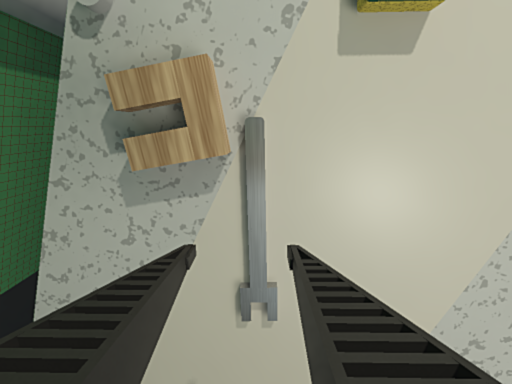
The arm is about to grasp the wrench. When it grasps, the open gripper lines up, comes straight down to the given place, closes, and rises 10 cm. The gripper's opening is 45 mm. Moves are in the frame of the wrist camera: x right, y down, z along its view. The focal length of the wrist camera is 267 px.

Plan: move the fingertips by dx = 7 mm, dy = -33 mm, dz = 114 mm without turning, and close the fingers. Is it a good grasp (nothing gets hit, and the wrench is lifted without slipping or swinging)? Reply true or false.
true

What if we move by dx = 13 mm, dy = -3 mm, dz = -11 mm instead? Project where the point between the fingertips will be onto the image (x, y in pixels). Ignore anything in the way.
[269, 248]

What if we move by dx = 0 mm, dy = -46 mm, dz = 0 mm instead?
[241, 157]

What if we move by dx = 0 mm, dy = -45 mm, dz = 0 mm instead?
[241, 159]

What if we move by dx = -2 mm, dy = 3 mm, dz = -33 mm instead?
[231, 277]
